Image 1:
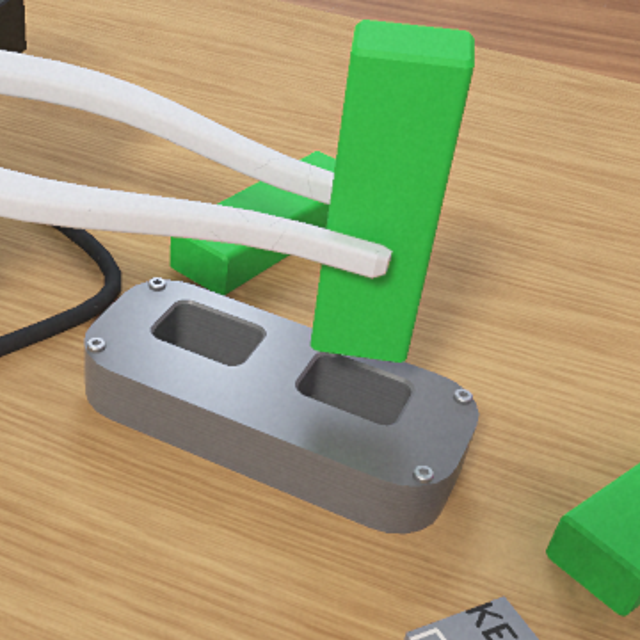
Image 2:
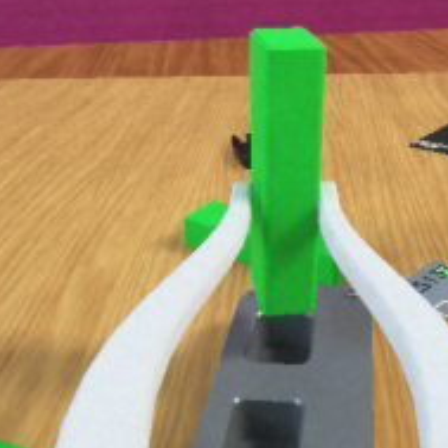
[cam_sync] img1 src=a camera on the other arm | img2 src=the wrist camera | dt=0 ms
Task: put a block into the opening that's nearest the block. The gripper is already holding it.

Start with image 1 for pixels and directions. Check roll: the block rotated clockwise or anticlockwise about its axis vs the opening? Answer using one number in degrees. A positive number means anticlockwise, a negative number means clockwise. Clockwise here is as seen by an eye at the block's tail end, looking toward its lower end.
17
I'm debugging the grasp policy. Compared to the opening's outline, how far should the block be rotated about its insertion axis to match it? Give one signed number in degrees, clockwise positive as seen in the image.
17°
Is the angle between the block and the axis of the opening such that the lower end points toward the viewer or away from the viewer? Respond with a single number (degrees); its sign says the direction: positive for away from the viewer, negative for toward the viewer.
2
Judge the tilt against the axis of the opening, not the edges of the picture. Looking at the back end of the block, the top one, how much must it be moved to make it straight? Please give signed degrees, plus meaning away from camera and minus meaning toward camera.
+2°
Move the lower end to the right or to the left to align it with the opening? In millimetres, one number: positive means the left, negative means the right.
-1
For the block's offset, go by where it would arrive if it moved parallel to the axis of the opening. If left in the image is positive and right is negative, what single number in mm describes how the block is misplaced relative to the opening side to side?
+1 mm
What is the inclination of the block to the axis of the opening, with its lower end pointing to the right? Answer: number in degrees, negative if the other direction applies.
1
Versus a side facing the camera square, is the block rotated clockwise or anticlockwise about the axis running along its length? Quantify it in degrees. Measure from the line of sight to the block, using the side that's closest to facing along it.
3° anticlockwise
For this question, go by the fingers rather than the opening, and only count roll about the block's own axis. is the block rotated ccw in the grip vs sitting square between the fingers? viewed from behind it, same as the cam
yes
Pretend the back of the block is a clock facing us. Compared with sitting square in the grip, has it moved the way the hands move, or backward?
It has moved backward, 11°.
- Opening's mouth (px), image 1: (355, 386)
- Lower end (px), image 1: (359, 339)
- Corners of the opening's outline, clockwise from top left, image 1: (321, 349), (416, 384), (391, 426), (293, 389)
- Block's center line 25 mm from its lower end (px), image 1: (376, 244)
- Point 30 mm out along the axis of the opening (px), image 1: (379, 278)
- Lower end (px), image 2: (281, 294)
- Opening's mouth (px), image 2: (281, 335)
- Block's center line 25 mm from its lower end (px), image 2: (283, 208)
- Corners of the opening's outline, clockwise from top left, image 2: (257, 310), (314, 313), (308, 363), (244, 360)
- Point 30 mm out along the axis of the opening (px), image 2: (278, 236)
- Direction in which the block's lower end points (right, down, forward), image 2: [-0.02, 0.91, 0.41]
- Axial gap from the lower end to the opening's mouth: 14 mm
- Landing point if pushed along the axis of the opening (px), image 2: (283, 338)
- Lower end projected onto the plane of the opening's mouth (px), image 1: (349, 386)
